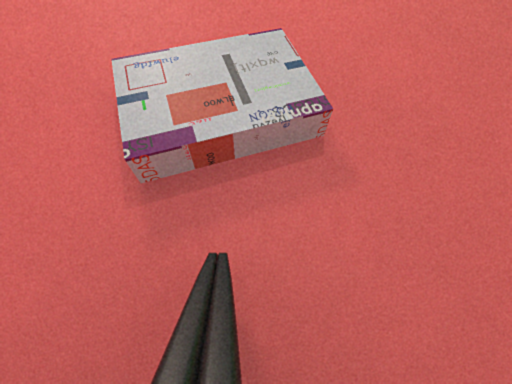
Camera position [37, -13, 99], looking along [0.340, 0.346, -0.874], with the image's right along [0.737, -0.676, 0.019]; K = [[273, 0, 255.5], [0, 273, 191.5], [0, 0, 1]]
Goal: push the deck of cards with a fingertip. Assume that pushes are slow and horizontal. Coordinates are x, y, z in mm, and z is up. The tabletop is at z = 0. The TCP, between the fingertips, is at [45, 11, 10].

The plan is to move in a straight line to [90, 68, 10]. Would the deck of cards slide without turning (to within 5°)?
Yes

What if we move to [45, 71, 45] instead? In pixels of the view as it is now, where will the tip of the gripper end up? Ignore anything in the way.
[75, 78]
